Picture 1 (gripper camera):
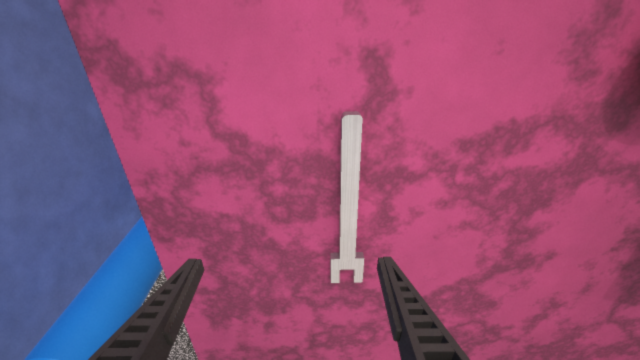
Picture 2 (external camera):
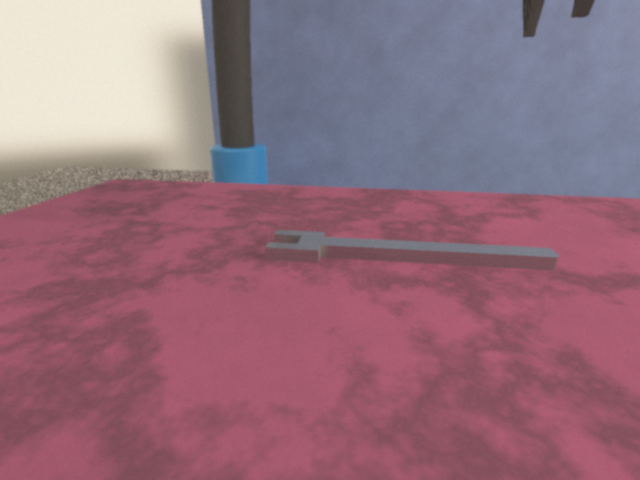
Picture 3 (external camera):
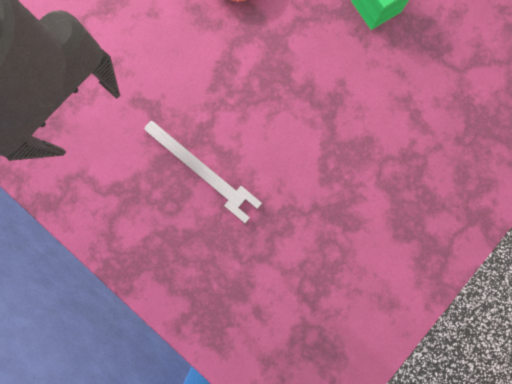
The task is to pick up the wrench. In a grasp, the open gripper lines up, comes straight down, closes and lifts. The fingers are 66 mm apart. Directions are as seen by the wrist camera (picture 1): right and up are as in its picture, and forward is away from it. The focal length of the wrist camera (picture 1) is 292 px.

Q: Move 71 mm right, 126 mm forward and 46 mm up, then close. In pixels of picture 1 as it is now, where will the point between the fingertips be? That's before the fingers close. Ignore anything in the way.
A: (393, 162)

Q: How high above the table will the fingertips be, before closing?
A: 5 mm

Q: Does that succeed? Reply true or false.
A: false

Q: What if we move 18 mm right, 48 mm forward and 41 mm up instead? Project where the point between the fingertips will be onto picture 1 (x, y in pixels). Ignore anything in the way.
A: (332, 163)

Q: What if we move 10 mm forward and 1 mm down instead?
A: (293, 259)

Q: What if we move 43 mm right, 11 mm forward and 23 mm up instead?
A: (396, 201)
